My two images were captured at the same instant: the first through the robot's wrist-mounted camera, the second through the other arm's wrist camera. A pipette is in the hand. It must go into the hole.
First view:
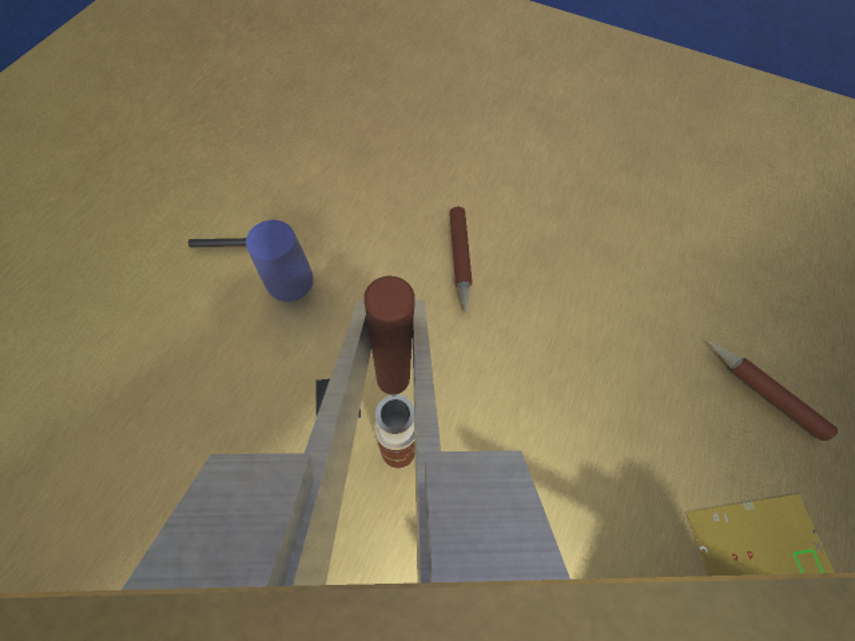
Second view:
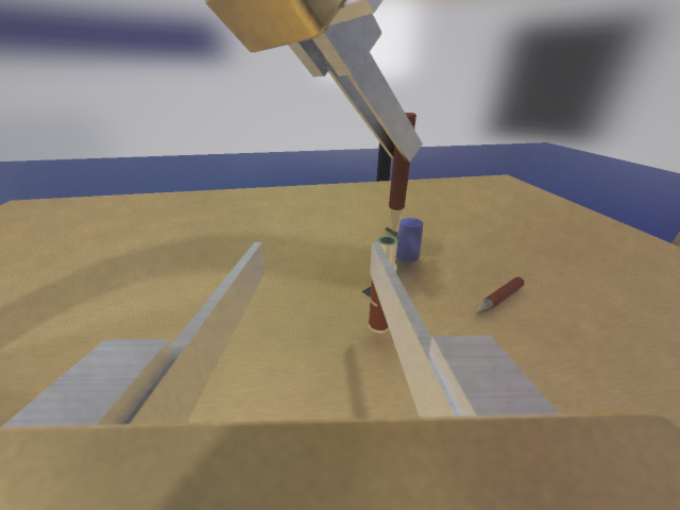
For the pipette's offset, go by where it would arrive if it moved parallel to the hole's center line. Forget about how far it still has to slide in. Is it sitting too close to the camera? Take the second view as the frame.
No

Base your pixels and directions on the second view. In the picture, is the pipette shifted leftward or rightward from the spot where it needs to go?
It's shifted rightward.

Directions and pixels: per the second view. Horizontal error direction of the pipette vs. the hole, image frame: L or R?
R

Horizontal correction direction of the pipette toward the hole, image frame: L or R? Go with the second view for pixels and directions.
L
